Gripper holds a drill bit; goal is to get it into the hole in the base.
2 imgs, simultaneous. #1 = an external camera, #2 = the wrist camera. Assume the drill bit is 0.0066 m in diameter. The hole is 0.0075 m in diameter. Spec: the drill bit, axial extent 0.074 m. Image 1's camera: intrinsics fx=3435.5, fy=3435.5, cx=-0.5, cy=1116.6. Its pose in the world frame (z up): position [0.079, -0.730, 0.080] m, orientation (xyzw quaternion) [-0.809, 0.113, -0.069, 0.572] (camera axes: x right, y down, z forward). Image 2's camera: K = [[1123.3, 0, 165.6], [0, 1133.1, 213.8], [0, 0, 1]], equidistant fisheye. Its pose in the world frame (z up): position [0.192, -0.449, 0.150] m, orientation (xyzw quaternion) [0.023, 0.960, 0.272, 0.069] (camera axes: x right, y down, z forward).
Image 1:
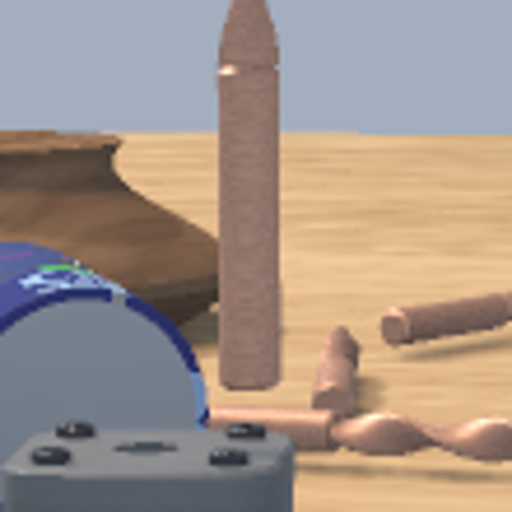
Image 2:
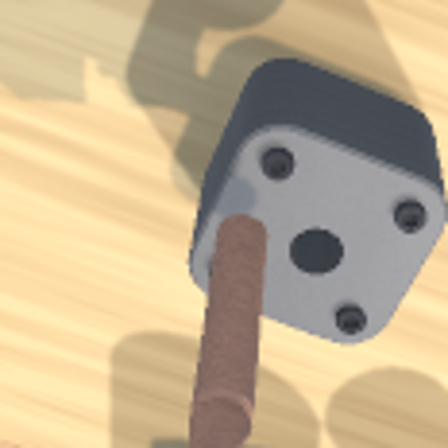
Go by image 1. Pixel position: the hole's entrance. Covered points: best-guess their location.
(146, 448)
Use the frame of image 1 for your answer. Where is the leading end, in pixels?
(250, 388)
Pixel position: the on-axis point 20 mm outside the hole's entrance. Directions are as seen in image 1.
(146, 262)
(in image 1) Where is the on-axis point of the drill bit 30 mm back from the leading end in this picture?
(248, 100)
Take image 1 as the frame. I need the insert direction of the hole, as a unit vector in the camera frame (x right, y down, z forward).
[0.02, 0.94, 0.34]
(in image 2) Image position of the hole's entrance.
(316, 251)
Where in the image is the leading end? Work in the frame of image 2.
(242, 232)
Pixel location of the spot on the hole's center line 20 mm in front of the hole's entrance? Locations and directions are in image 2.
(314, 343)
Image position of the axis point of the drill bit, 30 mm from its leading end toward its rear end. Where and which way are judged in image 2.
(224, 393)
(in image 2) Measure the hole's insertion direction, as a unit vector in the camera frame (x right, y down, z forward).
[0.12, -0.53, 0.84]
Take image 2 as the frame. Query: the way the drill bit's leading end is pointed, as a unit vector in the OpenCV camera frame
[0.12, -0.55, 0.82]
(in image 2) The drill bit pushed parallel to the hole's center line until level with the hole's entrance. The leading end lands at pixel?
(245, 204)
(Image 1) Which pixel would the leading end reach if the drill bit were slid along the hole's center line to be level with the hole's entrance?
(249, 453)
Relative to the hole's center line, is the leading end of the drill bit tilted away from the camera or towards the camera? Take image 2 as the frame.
towards
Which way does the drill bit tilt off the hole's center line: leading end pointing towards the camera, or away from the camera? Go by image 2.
towards
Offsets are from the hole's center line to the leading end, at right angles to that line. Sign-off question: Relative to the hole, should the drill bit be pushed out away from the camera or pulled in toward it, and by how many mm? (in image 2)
Out away from the camera, 7 mm
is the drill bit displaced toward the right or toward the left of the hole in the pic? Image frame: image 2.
toward the left
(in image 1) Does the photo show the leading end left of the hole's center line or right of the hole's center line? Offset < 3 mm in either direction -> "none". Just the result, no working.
right
